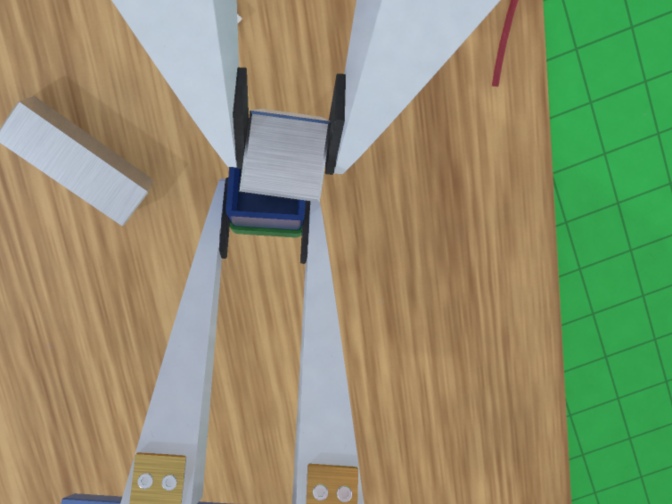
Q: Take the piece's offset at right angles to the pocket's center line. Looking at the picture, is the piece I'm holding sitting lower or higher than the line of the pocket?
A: higher
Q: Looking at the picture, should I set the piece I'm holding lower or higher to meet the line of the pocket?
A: lower
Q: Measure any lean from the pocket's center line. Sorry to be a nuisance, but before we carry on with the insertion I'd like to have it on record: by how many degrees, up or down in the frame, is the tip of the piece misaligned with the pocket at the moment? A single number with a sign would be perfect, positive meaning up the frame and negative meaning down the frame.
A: +17°
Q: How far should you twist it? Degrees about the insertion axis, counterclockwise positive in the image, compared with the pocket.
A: +4
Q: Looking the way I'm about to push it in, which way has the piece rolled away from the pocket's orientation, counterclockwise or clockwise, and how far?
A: Clockwise, 4°.
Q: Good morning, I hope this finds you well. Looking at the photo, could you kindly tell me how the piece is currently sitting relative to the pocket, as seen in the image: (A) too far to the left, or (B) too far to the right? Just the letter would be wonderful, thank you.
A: B
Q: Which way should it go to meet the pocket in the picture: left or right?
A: Left
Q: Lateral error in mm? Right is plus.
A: 7.5 mm
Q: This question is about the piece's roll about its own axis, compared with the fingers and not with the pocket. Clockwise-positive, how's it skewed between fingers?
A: +4°
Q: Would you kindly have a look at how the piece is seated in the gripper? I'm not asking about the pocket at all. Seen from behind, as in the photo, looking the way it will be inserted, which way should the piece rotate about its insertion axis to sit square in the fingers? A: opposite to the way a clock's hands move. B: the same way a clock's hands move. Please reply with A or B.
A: A
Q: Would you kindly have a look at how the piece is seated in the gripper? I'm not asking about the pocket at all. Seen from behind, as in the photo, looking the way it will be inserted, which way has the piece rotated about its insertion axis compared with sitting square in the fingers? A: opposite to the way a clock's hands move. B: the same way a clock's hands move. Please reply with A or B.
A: B
